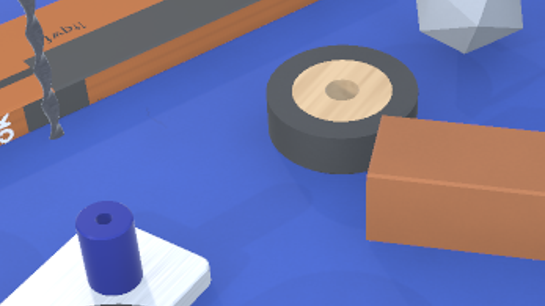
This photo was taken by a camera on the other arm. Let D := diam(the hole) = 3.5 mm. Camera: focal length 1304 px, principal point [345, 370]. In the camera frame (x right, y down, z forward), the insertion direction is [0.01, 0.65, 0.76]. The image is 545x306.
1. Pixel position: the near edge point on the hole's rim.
[105, 224]
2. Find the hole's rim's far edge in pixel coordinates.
[102, 213]
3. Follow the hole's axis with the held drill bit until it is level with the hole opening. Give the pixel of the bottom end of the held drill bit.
[81, 248]
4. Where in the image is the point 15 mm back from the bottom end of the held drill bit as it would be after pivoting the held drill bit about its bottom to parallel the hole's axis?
[41, 68]
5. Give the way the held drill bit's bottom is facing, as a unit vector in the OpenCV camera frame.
[0.01, 0.65, 0.76]
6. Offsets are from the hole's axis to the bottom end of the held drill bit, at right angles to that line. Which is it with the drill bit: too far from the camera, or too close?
Too close to the camera, 7 mm.
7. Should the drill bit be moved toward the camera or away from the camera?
away from the camera
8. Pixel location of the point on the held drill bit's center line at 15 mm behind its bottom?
[41, 68]
